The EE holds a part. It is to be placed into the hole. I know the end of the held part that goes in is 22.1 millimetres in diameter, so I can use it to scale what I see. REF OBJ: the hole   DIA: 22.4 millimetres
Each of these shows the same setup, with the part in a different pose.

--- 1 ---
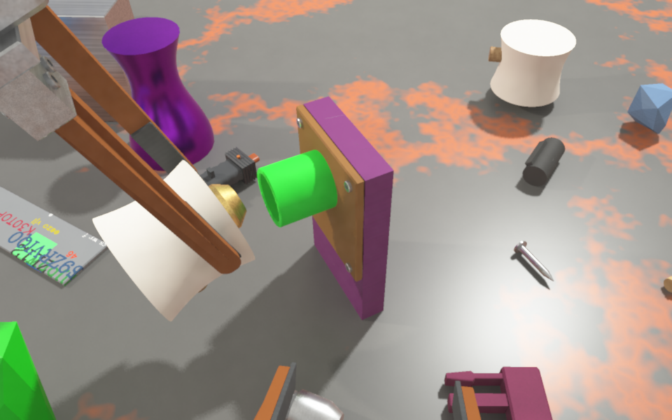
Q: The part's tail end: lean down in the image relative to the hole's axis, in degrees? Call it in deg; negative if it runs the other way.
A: 15.5
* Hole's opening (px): [268, 198]
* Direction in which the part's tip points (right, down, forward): [0.77, -0.58, 0.26]

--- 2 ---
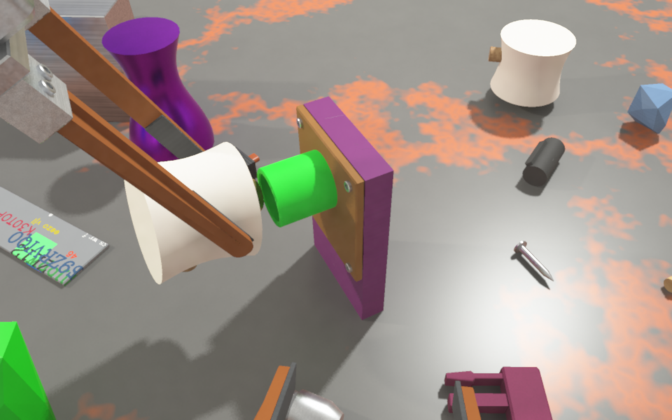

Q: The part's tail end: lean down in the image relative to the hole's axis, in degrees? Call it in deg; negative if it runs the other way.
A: -4.9

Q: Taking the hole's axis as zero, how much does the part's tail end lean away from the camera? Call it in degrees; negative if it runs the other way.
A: -9.8
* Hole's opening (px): [268, 198]
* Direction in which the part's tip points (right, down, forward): [0.85, -0.24, 0.46]

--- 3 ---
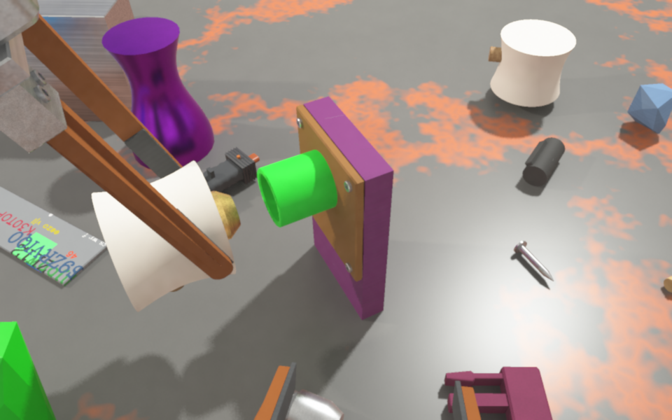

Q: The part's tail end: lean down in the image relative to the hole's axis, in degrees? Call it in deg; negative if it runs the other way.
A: 0.0

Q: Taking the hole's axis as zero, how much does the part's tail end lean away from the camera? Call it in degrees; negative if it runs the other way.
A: 0.0
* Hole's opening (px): [268, 198]
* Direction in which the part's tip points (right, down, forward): [0.89, -0.34, 0.30]

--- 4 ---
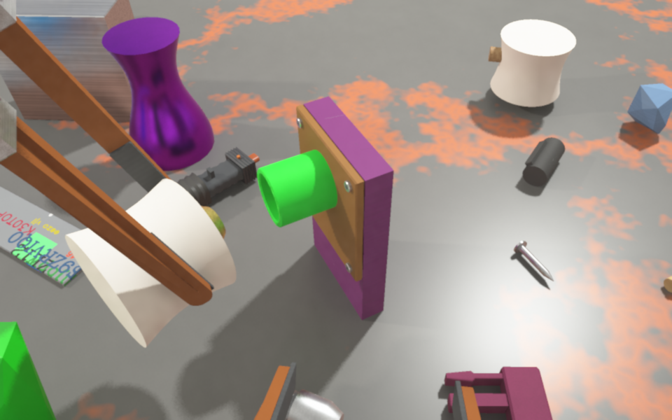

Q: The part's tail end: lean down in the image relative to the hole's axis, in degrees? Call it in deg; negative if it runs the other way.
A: 12.9

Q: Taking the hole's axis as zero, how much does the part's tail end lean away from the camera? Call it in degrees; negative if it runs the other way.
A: -13.1
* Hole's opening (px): [268, 198]
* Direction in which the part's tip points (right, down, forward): [0.71, -0.52, 0.48]

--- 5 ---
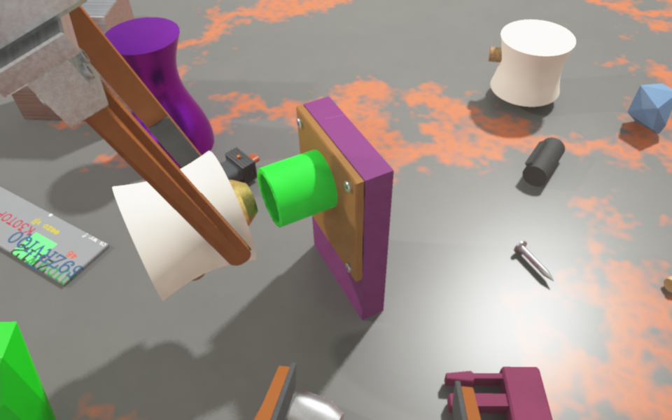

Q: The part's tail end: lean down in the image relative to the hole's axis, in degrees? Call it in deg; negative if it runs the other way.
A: 2.9

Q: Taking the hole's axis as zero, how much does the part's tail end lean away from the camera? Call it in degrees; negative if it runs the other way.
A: 0.3
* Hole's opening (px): [268, 198]
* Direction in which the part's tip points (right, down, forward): [0.88, -0.38, 0.29]

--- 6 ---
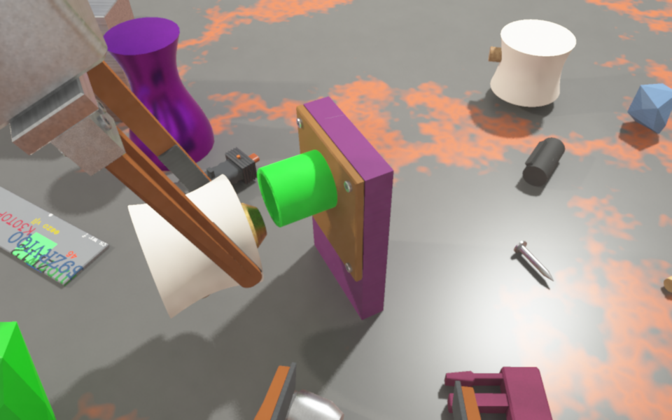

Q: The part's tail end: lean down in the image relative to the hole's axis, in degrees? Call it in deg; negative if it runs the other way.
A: 0.0

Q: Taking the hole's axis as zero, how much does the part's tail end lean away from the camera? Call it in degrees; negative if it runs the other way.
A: 0.0
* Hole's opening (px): [268, 198]
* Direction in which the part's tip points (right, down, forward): [0.89, -0.34, 0.30]

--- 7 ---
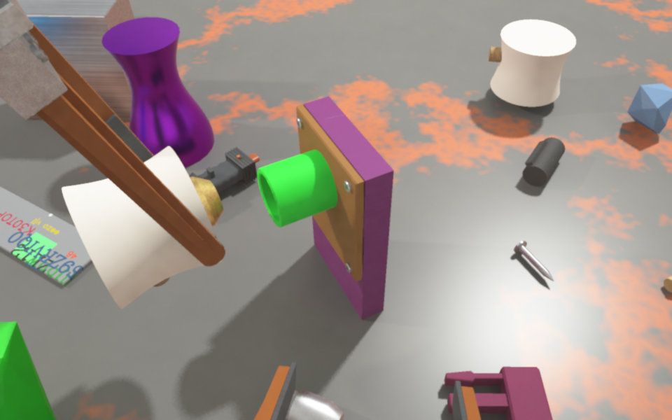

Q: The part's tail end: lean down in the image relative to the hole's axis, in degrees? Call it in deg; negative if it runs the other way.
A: 4.4

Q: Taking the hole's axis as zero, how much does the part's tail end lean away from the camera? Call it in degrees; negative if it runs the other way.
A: -1.9
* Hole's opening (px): [268, 198]
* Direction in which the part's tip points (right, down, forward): [0.85, -0.41, 0.32]

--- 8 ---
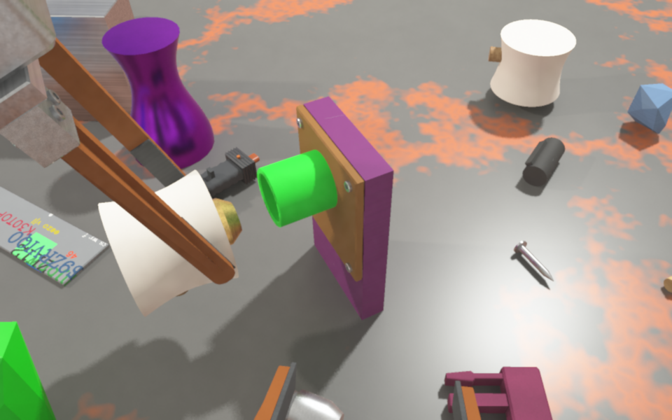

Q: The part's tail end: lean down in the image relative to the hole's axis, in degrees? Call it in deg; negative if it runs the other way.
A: 1.2

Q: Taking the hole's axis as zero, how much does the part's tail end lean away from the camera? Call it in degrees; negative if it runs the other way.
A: 0.2
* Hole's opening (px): [268, 198]
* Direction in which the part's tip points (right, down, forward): [0.89, -0.36, 0.29]
